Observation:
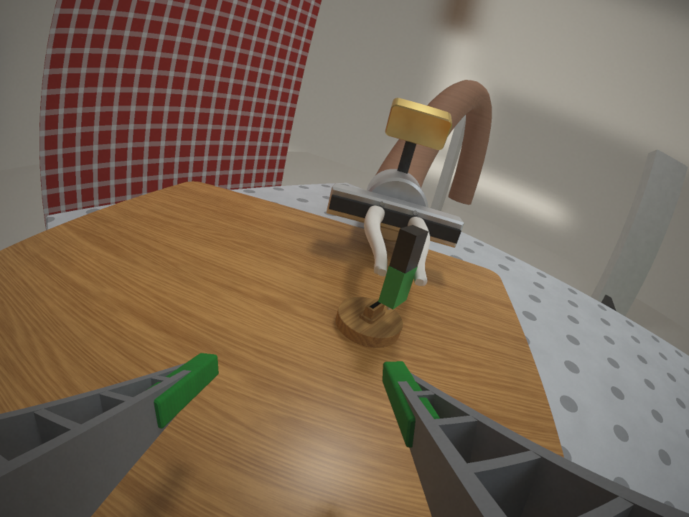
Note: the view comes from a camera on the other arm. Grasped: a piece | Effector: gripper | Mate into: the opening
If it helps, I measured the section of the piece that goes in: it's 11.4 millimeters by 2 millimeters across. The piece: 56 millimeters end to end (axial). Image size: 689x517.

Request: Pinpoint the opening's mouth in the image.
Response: (375, 304)
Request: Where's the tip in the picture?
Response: (390, 308)
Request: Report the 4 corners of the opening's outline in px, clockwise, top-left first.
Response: (368, 306), (378, 300), (382, 302), (373, 309)
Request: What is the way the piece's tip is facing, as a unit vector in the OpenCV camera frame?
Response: [-0.20, 0.89, 0.40]
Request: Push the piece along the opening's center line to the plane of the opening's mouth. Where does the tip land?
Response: (388, 311)
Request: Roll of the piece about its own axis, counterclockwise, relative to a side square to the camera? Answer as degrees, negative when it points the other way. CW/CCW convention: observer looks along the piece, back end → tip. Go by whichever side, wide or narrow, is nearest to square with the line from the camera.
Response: -21
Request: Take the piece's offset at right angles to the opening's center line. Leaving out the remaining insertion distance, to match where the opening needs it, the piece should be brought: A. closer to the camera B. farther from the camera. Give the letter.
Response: B
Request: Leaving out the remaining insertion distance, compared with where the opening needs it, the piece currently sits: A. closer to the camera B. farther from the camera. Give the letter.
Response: A
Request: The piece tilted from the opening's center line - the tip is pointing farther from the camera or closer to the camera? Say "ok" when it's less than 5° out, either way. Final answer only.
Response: ok
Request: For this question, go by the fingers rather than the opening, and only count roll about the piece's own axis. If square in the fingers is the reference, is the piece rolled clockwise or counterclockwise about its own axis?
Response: Clockwise
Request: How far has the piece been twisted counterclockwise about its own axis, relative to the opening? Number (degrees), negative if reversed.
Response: -2
